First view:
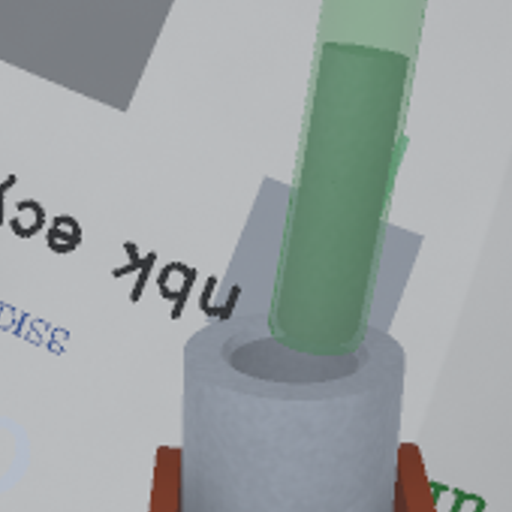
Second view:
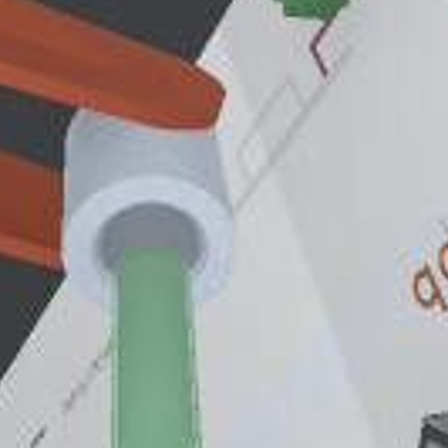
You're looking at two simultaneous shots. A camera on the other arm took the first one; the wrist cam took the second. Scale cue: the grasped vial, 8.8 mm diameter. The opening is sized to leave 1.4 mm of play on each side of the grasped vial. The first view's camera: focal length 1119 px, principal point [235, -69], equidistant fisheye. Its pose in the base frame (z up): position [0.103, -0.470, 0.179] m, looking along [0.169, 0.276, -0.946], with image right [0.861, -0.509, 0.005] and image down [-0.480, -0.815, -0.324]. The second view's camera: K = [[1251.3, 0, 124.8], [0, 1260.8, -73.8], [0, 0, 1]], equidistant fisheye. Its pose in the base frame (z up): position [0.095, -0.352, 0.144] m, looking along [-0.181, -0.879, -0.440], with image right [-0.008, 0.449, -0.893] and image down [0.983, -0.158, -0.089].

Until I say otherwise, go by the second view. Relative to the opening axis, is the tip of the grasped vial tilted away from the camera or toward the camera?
Toward

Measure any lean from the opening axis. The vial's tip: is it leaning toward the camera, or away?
toward

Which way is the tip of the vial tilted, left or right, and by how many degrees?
Right, 1.9 degrees

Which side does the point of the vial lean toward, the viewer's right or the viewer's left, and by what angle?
The viewer's right, 1.9°

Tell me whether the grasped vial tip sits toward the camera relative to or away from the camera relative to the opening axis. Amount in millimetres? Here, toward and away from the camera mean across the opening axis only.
2 mm away

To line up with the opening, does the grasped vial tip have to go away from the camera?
No

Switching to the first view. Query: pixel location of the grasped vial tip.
[314, 337]

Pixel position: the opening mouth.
[294, 352]

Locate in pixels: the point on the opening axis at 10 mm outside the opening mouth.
[299, 248]

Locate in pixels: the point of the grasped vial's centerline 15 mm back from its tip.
[343, 179]

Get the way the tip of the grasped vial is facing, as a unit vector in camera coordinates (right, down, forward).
[-0.15, 0.99, 0.03]

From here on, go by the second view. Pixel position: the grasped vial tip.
[151, 271]

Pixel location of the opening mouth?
[150, 251]

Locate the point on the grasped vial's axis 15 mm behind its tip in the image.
[154, 368]

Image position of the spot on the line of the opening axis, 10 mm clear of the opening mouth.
[154, 304]

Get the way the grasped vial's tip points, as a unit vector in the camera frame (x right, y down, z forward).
[0.00, -0.45, 0.89]

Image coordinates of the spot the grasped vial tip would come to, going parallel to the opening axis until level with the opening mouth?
[151, 265]

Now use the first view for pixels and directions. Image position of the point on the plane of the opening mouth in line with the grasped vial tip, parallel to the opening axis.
[313, 350]

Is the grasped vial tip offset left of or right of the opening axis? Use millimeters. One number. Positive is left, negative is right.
-2

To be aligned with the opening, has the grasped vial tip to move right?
No

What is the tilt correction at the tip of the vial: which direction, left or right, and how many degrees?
Right, 7.4°
